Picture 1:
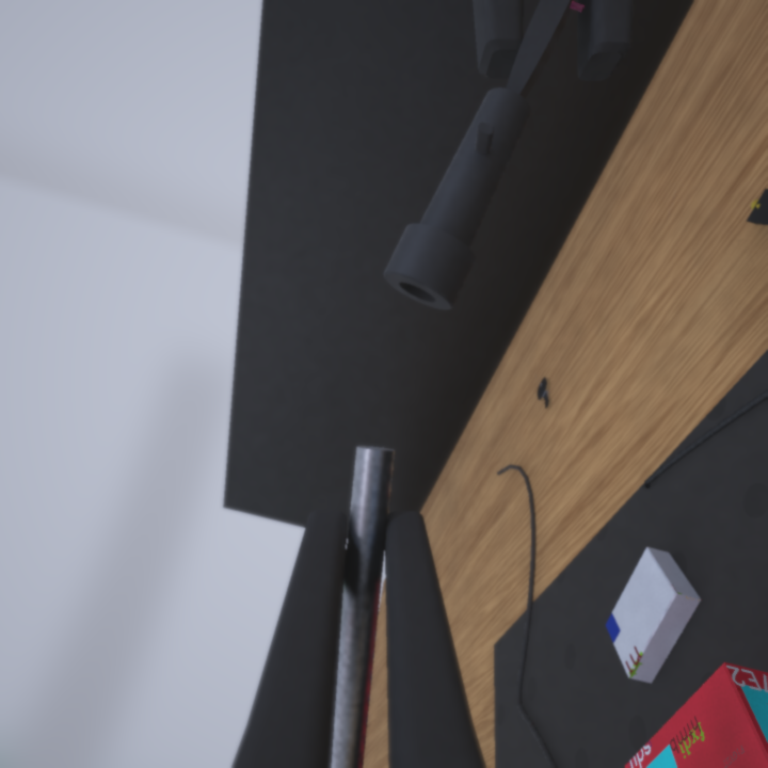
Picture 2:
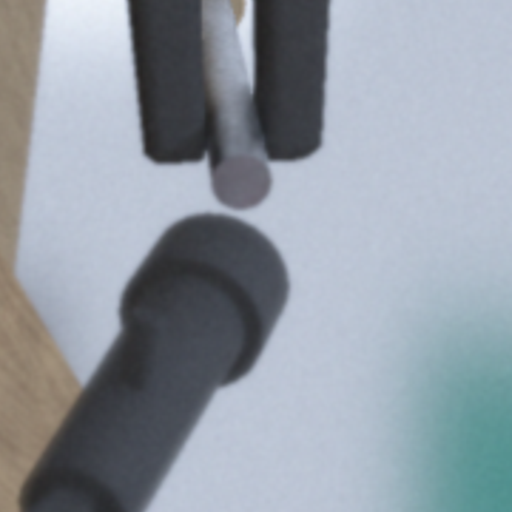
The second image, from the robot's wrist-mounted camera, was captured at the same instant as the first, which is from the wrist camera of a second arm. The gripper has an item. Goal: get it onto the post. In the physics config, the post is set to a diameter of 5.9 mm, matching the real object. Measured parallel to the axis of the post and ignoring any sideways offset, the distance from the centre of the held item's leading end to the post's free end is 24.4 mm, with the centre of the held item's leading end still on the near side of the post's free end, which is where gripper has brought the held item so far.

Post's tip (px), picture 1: [375, 448]
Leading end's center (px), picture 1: [417, 292]
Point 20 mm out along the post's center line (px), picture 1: [388, 321]
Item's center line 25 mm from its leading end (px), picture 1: [486, 150]
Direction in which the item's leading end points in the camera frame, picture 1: [-0.43, 0.90, -0.08]
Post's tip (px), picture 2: [241, 183]
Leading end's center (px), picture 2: [220, 275]
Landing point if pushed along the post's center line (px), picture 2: [203, 155]
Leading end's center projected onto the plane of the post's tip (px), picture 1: [401, 452]

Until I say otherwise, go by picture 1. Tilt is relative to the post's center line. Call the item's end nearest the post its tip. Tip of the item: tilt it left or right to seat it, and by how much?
Right by 20°

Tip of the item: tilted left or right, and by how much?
Left by 20°

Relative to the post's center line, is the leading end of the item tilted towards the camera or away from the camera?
Towards

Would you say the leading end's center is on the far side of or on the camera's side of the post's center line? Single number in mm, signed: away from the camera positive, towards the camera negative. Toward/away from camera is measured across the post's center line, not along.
-2.8

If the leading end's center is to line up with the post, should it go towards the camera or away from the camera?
Away
